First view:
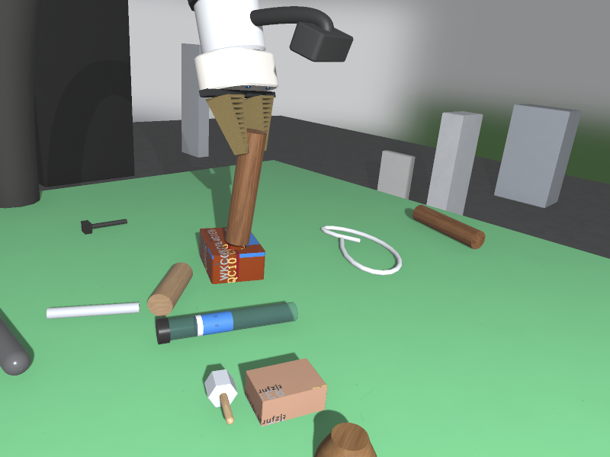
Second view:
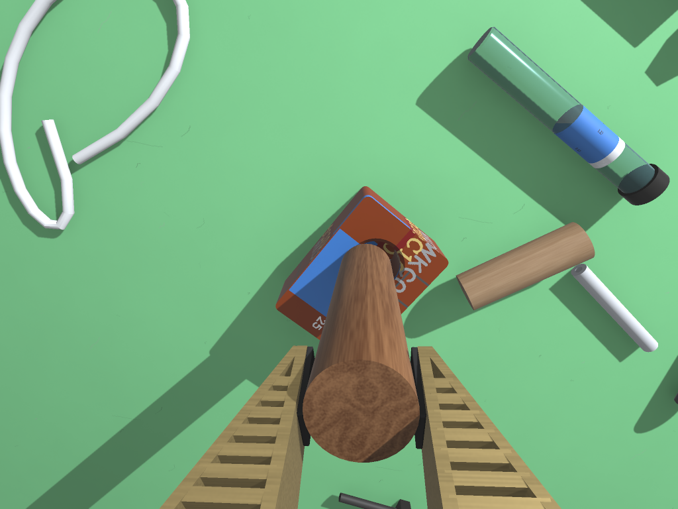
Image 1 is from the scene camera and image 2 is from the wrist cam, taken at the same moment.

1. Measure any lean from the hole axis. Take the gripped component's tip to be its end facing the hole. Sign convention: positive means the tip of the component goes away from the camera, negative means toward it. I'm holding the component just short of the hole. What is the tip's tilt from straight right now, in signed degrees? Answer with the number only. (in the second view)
6
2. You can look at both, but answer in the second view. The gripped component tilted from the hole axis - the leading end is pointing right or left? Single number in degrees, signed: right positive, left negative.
2
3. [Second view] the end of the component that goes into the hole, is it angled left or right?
right
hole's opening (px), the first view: (234, 244)
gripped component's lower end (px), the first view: (237, 240)
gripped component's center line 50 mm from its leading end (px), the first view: (244, 196)
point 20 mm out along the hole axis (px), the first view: (234, 226)
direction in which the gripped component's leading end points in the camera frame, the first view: [-0.19, 0.92, 0.33]
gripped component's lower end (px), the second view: (365, 268)
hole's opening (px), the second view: (375, 266)
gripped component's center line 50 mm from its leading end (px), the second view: (364, 304)
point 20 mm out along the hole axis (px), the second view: (378, 282)
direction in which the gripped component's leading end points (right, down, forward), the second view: [0.08, -0.23, 0.97]
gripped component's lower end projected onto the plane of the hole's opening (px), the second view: (365, 266)
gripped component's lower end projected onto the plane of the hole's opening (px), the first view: (237, 242)
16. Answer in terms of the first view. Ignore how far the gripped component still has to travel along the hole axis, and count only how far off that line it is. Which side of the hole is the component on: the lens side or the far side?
the far side
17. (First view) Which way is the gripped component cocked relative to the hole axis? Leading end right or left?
left
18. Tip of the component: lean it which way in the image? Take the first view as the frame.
Right
